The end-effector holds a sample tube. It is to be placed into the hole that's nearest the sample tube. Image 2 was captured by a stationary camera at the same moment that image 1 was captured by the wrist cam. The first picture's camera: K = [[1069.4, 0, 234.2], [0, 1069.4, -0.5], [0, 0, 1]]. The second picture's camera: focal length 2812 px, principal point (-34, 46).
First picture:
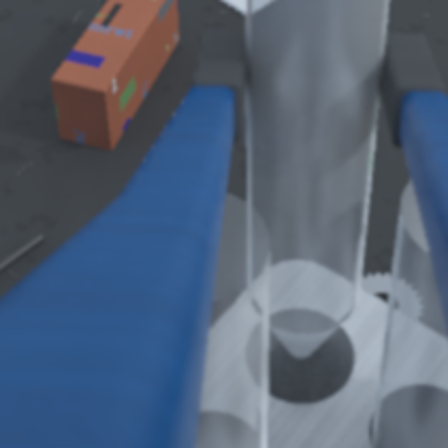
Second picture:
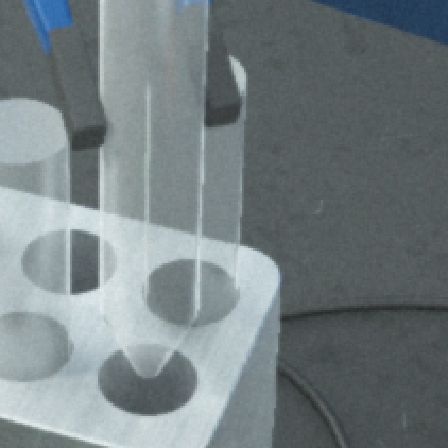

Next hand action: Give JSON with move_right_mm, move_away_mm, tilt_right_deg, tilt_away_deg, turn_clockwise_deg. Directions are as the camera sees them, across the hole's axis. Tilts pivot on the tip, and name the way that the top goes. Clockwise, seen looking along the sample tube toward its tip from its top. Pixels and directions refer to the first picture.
{"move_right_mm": 0.0, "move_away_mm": 0.1, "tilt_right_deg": 0, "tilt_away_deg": 0, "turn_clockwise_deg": 0}
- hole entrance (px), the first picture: (300, 354)
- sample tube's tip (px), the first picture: (300, 345)
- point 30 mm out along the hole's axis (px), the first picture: (304, 266)
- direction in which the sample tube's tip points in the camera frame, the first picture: [0.01, 0.79, 0.61]
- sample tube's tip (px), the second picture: (147, 369)
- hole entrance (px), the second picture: (147, 379)
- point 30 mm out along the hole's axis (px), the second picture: (149, 287)
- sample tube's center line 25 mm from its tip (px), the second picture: (149, 292)
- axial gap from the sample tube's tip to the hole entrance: 3.3 mm
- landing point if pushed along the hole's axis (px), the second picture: (147, 379)
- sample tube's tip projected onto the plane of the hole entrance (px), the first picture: (300, 354)

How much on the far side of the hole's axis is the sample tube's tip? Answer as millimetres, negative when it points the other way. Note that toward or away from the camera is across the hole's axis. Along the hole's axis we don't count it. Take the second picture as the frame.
0.1

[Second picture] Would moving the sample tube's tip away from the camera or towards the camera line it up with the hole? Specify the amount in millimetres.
0.1 mm towards
